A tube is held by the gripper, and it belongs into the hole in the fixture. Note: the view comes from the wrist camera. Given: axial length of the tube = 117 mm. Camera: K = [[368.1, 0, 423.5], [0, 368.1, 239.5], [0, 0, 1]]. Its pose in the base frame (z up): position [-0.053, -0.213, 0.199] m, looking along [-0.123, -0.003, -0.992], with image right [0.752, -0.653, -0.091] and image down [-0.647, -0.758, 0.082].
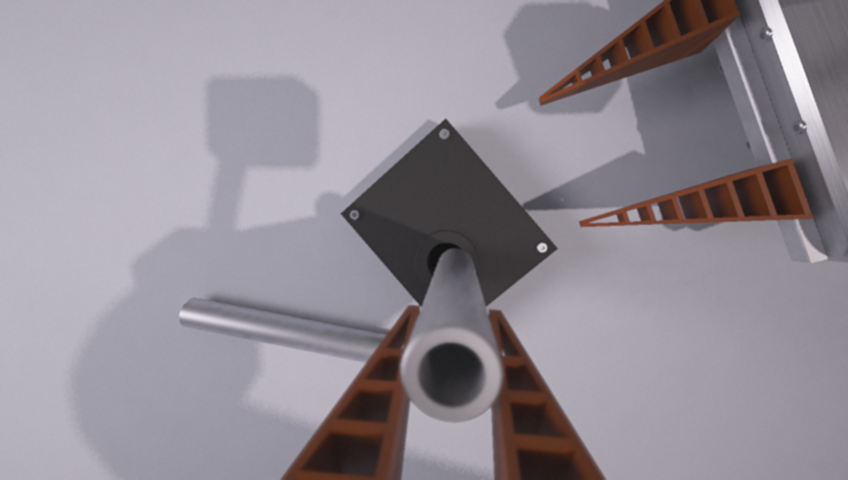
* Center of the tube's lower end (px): (455, 265)
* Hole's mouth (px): (446, 262)
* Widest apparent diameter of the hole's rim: 40 px
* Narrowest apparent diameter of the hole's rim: 39 px
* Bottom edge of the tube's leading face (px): (455, 282)
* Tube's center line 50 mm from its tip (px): (454, 287)
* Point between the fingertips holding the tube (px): (453, 313)
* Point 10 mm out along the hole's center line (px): (446, 265)
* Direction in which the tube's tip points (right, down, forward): [0.09, -0.08, 0.99]
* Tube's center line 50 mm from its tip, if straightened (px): (454, 287)
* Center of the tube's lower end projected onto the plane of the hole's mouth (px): (455, 265)

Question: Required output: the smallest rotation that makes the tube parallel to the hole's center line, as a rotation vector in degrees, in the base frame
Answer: [0, 0, 0]

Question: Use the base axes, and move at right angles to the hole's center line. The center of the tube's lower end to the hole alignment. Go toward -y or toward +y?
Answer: +y

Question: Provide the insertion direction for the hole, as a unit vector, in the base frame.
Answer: [0.00, 0.00, -1.00]

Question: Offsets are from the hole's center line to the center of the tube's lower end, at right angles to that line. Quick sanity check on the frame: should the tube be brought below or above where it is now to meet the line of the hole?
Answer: Above

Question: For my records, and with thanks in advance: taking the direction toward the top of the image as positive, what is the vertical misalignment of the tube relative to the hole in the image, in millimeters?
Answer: -1.4 mm

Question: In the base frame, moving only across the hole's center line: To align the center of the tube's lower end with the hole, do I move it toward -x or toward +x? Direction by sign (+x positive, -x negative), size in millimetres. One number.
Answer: -2.4
